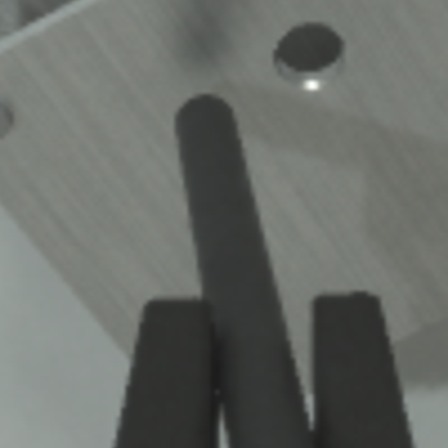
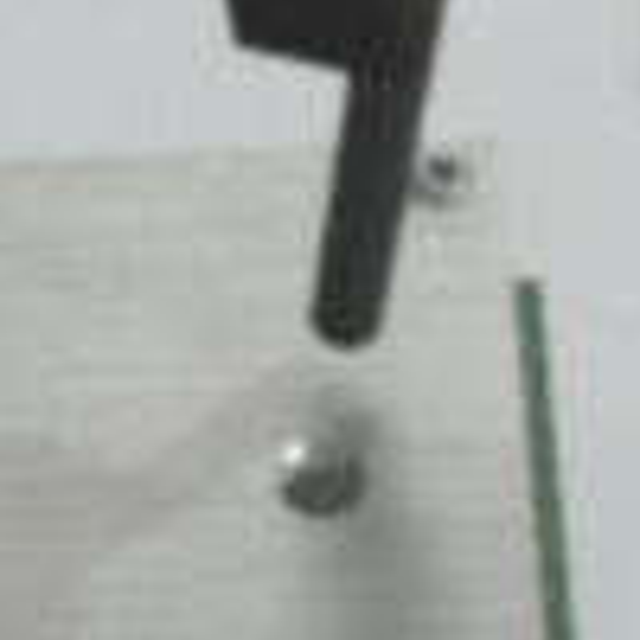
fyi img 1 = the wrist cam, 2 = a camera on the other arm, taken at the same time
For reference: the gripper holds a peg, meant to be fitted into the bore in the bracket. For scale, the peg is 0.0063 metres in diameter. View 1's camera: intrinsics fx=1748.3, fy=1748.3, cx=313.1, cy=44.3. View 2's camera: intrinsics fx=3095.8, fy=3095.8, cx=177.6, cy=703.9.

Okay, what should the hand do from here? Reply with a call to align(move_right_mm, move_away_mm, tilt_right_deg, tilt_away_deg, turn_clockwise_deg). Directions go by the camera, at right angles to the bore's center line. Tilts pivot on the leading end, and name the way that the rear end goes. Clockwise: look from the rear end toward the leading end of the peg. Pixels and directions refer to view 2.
align(-2.3, -11.8, -6, 8, 0)
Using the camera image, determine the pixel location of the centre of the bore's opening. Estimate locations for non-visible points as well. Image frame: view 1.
(311, 55)
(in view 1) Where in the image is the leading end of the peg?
(204, 120)
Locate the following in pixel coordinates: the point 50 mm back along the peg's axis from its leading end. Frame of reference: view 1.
(259, 385)
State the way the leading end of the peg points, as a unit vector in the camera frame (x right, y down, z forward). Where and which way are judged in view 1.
[-0.14, -0.37, 0.92]
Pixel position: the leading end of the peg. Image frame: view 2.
(344, 323)
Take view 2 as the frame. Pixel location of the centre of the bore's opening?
(321, 480)
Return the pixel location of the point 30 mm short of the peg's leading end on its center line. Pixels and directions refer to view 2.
(384, 101)
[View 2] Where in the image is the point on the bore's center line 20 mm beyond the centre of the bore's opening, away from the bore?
(316, 321)
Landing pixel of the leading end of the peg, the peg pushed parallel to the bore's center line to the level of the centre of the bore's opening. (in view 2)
(345, 370)
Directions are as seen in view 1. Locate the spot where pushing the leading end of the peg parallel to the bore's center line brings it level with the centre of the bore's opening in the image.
(203, 88)
